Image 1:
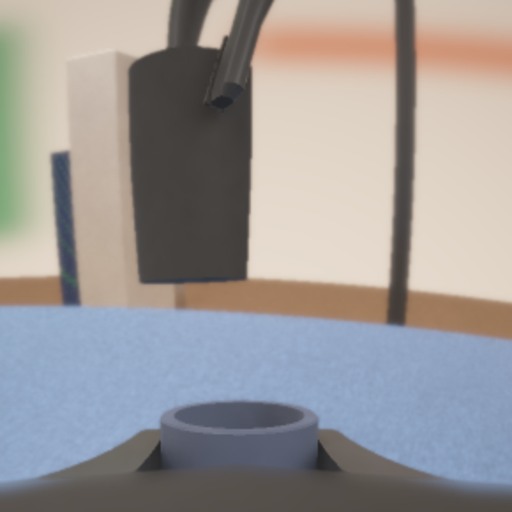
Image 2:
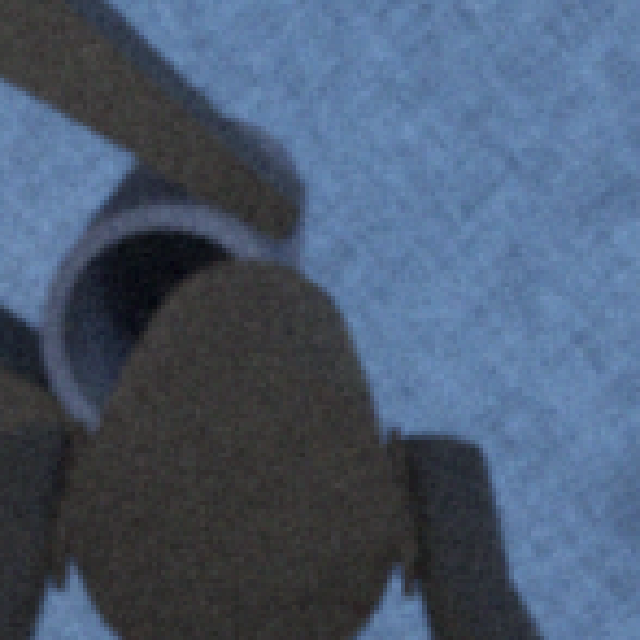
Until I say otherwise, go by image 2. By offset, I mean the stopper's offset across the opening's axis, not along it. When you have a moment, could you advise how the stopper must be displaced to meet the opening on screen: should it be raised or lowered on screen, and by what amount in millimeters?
Lowered, 4 mm

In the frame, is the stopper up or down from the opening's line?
It's up from the line in the frame.

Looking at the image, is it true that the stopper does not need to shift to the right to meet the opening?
Yes

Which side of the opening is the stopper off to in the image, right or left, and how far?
Right, 11 mm

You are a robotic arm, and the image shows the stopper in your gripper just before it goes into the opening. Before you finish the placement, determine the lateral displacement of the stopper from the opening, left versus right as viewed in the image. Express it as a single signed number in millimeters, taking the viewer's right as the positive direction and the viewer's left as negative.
+11 mm
